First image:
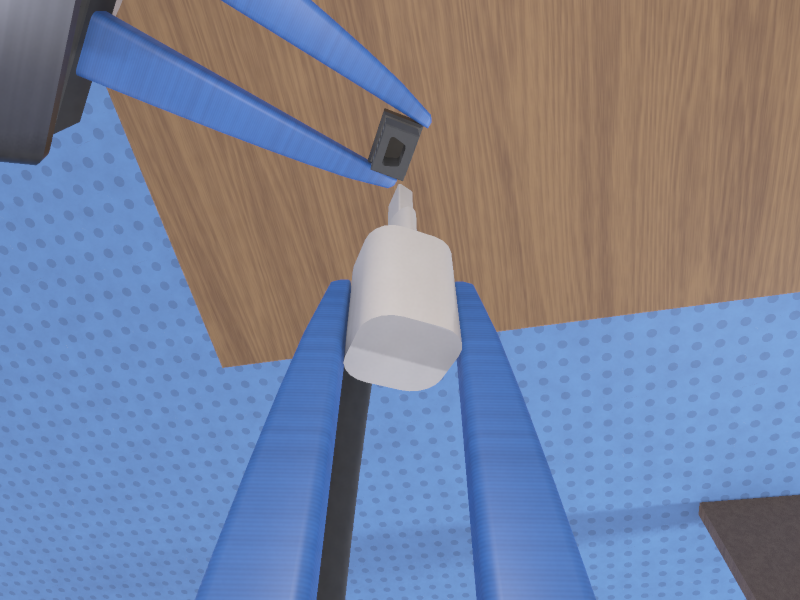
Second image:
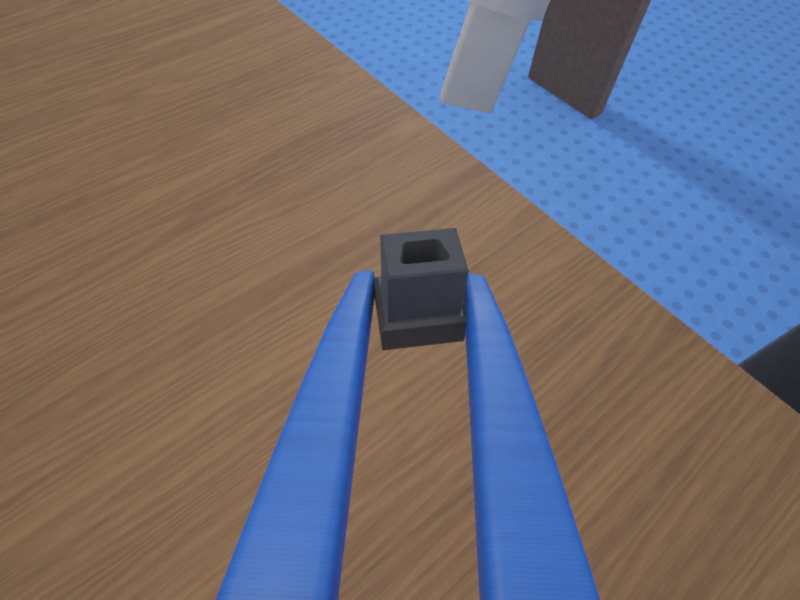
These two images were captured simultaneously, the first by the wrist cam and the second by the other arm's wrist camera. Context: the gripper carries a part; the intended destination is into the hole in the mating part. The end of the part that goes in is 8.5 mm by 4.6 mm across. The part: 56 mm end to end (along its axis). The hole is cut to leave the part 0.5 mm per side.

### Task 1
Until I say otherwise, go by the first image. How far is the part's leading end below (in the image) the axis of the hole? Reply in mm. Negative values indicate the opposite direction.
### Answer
6

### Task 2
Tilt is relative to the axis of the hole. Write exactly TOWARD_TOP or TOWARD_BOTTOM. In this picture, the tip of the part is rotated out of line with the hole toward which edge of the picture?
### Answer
TOWARD_TOP

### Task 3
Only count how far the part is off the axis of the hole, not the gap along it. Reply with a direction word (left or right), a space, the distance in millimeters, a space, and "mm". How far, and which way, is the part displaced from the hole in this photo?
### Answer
right 2 mm

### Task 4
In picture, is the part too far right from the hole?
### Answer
Yes

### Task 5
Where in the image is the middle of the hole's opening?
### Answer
(394, 153)

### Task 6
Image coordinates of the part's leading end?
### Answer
(400, 197)

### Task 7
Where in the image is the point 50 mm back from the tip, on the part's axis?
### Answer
(401, 333)

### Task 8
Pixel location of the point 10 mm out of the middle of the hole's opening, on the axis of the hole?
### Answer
(394, 160)

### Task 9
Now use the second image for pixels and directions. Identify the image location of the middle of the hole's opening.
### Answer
(423, 251)

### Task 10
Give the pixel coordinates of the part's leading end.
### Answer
(462, 101)

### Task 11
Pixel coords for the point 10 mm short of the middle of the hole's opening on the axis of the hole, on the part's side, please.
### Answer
(426, 212)

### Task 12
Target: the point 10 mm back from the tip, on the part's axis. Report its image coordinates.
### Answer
(488, 32)

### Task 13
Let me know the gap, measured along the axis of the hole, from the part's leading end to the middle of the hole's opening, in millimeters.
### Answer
28 mm

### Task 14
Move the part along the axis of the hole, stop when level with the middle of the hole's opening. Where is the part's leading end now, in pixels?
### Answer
(446, 233)

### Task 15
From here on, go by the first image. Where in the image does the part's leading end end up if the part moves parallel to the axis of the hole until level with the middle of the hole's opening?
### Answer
(400, 173)

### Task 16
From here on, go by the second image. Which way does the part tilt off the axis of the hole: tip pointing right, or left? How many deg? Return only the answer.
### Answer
left, 14 degrees

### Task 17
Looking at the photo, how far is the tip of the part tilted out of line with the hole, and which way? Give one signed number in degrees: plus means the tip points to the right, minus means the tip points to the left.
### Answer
-14°
